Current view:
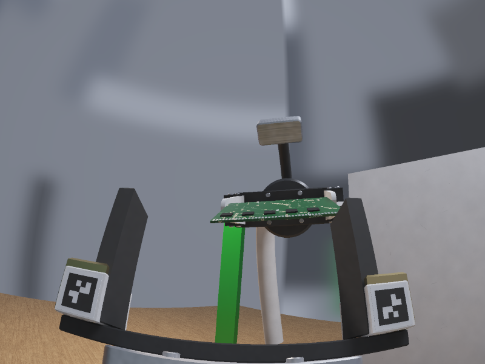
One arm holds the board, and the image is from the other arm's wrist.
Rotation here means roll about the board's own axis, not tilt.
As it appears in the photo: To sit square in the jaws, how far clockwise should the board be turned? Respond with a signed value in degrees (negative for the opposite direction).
-1
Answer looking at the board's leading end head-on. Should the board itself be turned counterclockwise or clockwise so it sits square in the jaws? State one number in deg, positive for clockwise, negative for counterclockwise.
-1
